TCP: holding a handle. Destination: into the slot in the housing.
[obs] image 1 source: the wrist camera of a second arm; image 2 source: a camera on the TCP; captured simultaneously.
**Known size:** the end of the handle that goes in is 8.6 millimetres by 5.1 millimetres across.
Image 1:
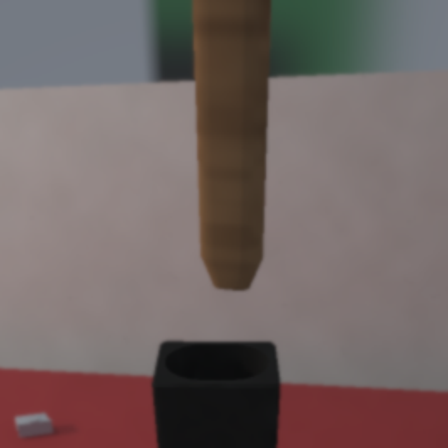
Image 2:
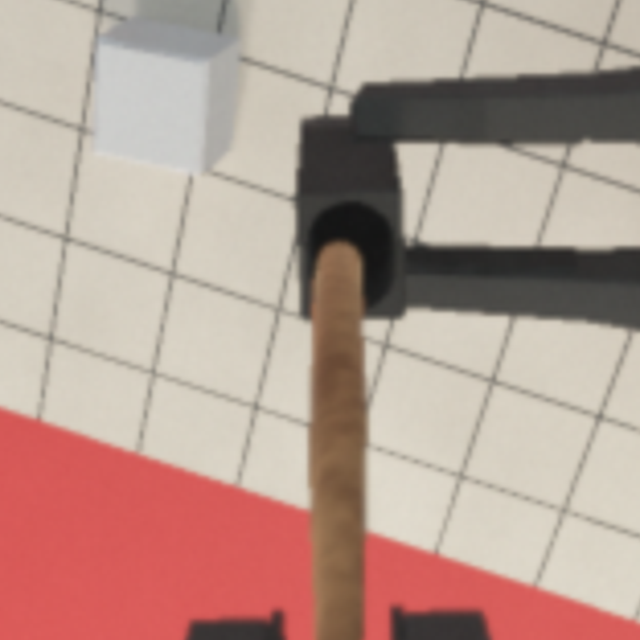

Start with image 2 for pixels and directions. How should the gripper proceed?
Roll the handle 15° anticlockwise, as seen from its tail end. Then push it straight in.
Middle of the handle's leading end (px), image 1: [231, 286]
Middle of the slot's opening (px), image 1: [217, 361]
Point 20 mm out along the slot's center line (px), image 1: [214, 214]
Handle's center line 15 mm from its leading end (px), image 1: [231, 164]
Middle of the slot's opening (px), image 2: [351, 257]
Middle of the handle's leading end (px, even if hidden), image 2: [336, 266]
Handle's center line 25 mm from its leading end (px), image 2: [337, 334]
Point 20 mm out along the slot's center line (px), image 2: [353, 307]
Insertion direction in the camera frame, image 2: [-0.05, -0.50, 0.87]
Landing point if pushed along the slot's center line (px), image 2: [336, 242]
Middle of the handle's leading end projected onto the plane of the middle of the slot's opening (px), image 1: [231, 355]
